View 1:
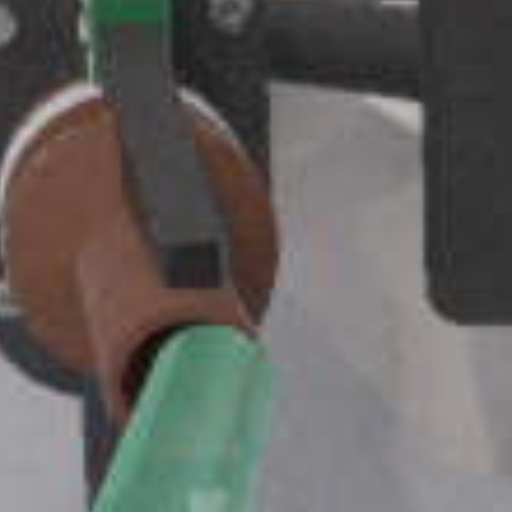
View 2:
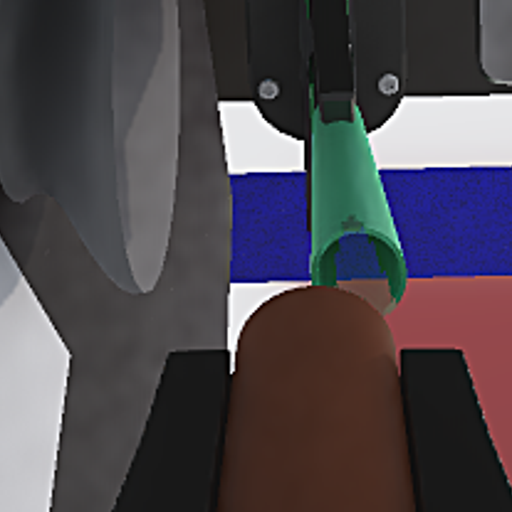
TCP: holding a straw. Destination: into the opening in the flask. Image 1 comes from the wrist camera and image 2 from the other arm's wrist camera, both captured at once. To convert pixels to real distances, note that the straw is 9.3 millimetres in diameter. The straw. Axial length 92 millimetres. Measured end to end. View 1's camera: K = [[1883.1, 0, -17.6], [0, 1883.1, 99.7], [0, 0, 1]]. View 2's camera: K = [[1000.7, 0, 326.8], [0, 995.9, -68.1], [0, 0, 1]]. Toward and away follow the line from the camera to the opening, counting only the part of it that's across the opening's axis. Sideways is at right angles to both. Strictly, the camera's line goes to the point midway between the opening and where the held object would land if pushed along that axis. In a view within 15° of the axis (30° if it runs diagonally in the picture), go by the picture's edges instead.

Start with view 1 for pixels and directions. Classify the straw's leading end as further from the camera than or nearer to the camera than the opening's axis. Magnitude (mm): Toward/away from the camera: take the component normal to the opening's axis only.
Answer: Nearer, 4 mm

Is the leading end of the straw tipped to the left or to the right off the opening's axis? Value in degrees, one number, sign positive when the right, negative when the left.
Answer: +14

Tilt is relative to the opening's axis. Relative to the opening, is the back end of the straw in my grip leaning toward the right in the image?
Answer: No
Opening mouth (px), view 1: (188, 385)
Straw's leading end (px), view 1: (213, 383)
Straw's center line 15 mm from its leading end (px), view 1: (186, 463)
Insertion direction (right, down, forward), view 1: [-0.02, -0.21, 0.98]
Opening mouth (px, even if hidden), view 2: (315, 353)
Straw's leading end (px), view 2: (359, 275)
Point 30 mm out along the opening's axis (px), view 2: (315, 186)
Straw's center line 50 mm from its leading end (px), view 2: (343, 167)
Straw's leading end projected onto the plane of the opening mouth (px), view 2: (364, 345)
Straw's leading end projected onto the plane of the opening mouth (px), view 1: (195, 336)
